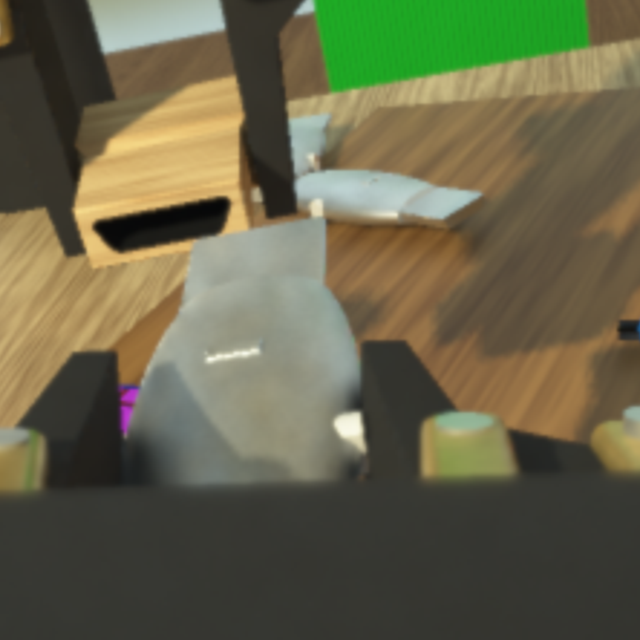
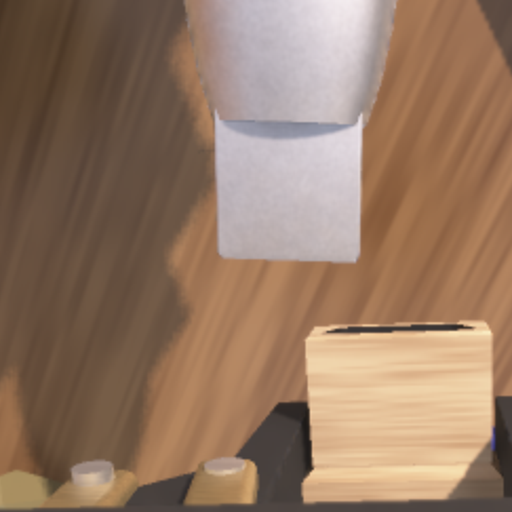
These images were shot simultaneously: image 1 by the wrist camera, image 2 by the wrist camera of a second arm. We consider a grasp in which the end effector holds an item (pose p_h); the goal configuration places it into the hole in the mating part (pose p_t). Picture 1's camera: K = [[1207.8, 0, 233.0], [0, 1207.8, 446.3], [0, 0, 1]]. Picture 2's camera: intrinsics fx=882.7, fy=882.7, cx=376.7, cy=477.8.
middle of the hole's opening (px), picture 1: (164, 226)
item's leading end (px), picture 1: (261, 240)
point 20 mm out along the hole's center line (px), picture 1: (157, 296)
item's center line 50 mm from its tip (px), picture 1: (238, 468)
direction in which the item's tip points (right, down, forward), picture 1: [0.07, -0.63, 0.77]
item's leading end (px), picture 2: (289, 259)
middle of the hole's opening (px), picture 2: (398, 328)
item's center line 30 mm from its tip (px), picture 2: (289, 15)
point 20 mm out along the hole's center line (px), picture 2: (394, 177)
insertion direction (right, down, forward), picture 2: [0.04, 0.95, 0.31]
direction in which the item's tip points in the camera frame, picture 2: [-0.03, 0.95, 0.31]
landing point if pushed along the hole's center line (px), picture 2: (294, 332)
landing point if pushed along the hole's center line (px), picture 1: (260, 207)
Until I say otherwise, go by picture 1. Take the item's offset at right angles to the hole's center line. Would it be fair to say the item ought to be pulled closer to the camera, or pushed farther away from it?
pushed
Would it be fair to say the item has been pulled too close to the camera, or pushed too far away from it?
pulled
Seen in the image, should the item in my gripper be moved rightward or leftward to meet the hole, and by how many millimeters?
Leftward, 14.2 mm
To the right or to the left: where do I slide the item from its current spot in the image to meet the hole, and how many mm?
To the left, 14.2 mm
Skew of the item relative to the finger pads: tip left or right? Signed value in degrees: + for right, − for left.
4
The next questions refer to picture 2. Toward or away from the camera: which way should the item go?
Toward the camera
